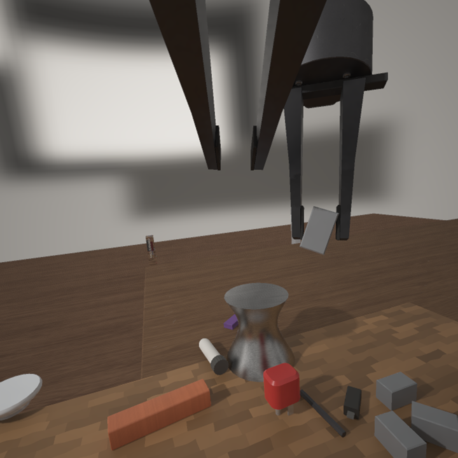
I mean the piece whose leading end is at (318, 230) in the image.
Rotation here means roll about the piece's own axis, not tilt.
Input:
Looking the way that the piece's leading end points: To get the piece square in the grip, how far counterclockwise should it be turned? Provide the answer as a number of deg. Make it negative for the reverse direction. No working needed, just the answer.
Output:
-18

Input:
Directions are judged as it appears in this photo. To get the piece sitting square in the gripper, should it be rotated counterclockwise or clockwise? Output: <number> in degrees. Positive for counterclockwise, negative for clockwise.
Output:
18

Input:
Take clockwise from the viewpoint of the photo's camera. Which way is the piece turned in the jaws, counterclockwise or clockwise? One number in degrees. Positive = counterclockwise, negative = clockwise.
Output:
-18

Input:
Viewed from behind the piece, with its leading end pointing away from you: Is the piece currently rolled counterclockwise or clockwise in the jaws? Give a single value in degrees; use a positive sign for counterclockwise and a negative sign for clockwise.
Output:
18
